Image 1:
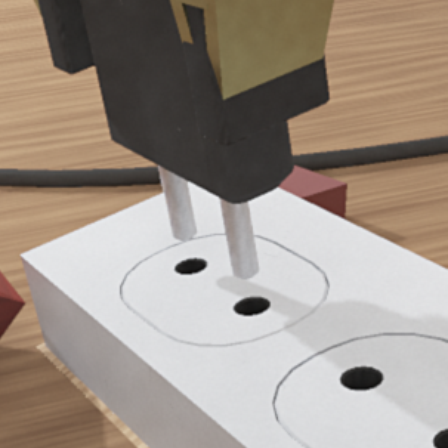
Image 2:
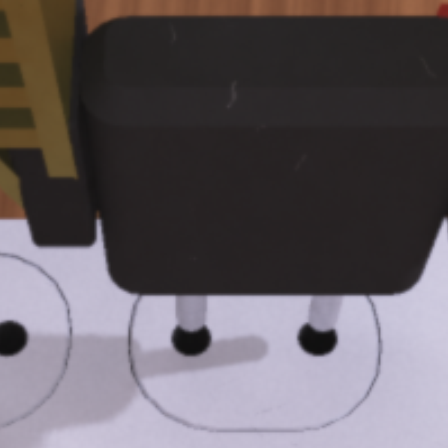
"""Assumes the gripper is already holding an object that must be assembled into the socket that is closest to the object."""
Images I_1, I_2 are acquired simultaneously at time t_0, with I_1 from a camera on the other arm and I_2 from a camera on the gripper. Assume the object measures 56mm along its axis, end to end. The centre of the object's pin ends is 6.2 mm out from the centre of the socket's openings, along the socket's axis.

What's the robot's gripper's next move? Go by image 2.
It's lined up and straight, so guide it straight in.

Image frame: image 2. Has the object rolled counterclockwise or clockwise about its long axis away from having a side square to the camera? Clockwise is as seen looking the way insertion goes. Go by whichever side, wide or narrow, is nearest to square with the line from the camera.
counterclockwise
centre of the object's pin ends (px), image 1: (214, 254)
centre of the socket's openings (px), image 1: (220, 285)
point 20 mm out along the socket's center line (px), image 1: (201, 182)
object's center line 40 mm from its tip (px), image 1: (173, 30)
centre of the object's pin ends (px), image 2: (256, 319)
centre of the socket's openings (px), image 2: (254, 338)
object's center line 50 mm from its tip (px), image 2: (282, 91)
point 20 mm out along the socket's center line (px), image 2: (261, 271)
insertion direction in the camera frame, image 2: [0.00, 0.38, 0.93]
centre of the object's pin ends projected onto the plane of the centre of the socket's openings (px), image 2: (254, 338)
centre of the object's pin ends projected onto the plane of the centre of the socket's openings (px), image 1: (220, 285)
